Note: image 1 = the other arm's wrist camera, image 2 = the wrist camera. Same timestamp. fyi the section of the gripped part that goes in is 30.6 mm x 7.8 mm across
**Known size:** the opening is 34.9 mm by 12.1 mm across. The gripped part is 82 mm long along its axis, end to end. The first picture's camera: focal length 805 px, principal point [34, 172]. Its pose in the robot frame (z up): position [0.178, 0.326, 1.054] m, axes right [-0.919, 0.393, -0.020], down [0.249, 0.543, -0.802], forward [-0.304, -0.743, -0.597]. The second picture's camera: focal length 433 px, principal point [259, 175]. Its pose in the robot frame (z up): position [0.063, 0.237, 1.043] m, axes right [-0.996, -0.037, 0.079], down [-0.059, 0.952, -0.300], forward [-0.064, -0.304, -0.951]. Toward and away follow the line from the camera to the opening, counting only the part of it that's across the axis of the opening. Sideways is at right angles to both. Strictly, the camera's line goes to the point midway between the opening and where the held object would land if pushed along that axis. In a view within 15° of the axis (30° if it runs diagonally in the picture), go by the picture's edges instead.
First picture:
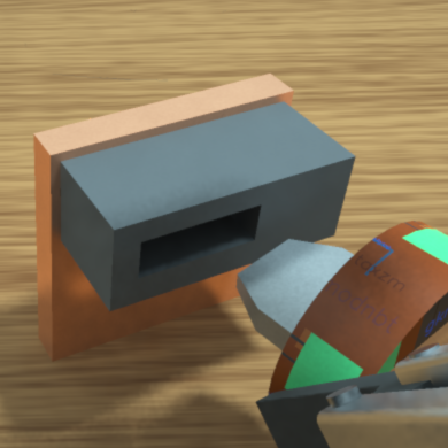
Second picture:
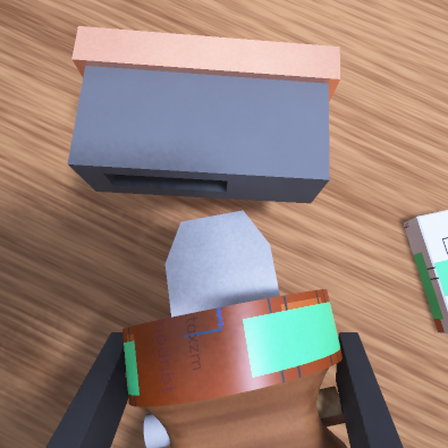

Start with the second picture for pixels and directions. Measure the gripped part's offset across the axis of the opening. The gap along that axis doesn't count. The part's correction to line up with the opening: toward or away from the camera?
Toward

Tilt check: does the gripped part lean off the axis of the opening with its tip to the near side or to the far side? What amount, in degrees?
far side, 2.4 degrees

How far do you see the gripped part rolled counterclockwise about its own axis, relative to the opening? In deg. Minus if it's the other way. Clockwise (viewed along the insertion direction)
4.4

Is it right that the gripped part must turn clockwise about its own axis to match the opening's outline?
yes

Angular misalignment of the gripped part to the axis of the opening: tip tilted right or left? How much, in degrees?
left, 12.6 degrees

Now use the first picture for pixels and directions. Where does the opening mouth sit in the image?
[200, 241]

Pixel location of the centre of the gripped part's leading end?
[262, 262]

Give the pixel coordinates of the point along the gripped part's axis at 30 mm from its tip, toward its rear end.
[364, 332]

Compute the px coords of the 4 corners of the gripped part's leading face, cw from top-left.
[237, 273], [288, 238], [286, 252], [236, 287]

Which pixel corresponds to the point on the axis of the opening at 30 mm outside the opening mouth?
[273, 322]

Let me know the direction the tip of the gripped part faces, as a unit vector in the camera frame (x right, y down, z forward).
[-0.59, -0.46, 0.67]

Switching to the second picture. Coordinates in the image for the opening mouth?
[168, 183]

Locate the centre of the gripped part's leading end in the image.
[212, 217]

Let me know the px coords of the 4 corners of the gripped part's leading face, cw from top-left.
[180, 221], [243, 210], [243, 213], [183, 224]

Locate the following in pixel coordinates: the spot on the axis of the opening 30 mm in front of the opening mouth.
[157, 287]

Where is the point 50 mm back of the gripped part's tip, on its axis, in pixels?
[241, 395]

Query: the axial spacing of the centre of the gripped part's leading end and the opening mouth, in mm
8.6 mm

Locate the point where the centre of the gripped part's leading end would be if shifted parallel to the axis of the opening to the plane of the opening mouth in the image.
[214, 190]

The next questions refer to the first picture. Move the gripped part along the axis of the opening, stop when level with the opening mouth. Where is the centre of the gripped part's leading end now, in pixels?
[243, 242]

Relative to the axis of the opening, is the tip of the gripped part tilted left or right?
left

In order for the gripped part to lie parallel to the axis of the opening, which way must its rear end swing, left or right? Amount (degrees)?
left, 10.9 degrees
